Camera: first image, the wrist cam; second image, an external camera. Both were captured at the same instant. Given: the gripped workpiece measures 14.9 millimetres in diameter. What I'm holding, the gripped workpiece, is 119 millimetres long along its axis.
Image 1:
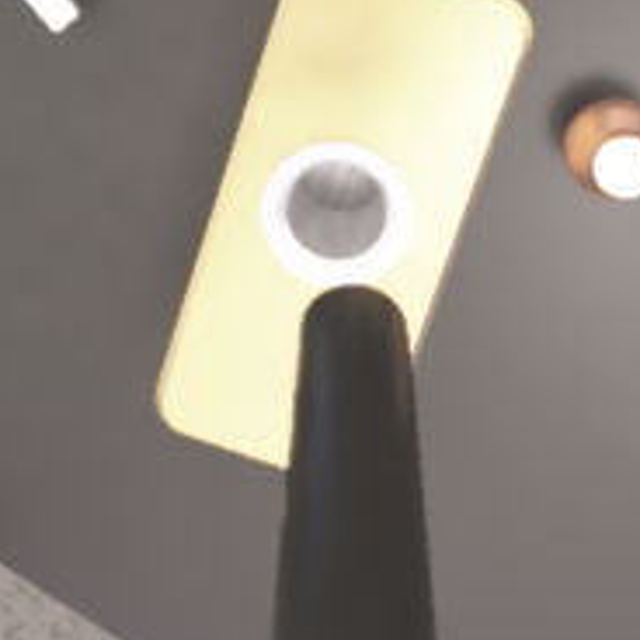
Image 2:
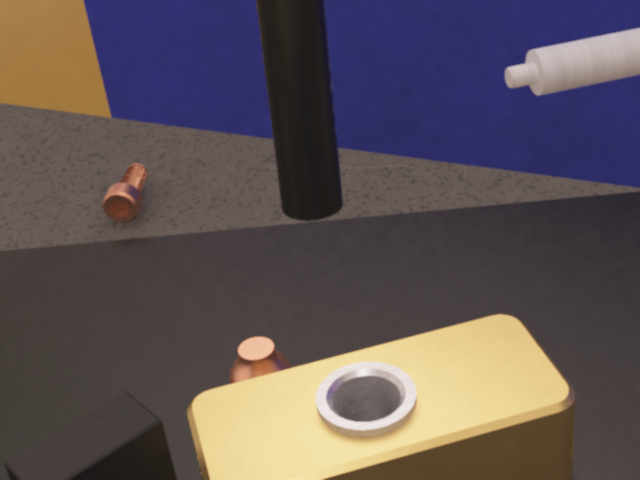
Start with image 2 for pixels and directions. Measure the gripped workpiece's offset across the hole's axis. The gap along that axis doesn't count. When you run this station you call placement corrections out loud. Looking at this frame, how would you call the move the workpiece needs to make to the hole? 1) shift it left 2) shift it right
2
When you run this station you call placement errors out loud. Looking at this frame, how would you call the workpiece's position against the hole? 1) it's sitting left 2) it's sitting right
1
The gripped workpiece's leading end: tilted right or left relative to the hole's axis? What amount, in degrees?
Left, 1 deg
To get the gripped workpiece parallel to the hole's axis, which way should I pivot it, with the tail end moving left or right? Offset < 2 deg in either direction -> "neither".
neither
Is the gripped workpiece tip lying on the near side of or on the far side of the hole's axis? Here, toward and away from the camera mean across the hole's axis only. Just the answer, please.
Far side
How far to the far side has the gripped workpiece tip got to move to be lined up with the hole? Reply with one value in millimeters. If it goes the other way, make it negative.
-1.4
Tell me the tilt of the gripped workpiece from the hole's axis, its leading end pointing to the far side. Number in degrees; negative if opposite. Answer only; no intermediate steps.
-3
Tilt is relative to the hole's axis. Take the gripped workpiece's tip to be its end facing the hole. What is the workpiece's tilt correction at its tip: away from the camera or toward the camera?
The tip needs 3° away from the camera.
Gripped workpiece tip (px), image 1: (353, 333)
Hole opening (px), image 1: (336, 215)
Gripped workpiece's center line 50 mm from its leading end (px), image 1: (353, 588)
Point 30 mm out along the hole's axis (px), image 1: (327, 282)
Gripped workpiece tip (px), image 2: (312, 205)
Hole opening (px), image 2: (365, 394)
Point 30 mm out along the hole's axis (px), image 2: (356, 306)
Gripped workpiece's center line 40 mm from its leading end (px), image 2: (295, 48)
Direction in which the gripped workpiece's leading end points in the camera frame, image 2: [0.09, 0.86, 0.50]
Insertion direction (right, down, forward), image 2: [0.11, 0.84, 0.54]
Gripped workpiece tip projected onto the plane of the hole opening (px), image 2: (336, 394)
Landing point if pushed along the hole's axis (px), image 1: (364, 184)
